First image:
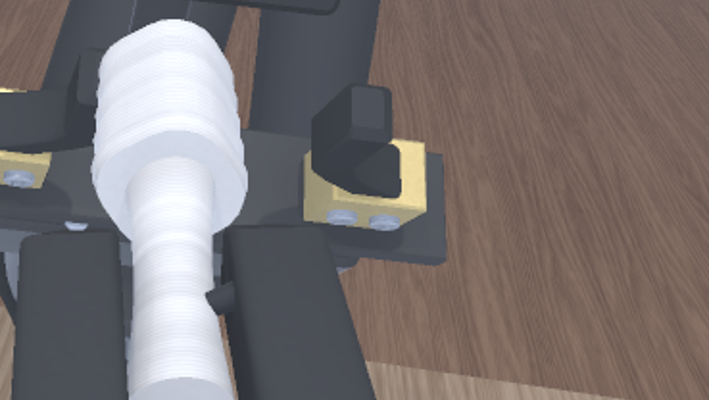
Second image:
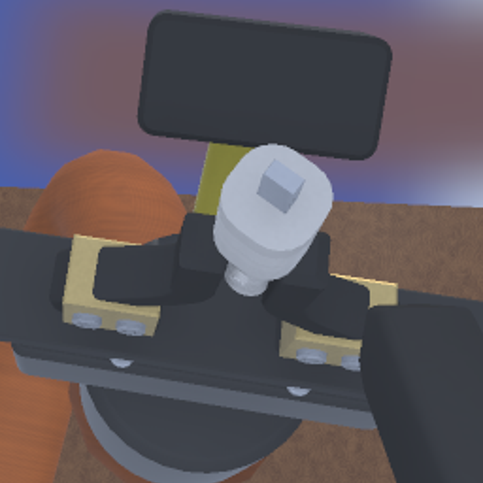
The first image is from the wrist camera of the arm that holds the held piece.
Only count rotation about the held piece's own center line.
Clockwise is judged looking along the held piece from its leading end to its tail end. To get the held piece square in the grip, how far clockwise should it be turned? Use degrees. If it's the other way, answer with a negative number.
-30
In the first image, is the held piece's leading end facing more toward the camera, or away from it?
away
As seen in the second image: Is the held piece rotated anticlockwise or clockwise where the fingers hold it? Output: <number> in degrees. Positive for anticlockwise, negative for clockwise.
-30
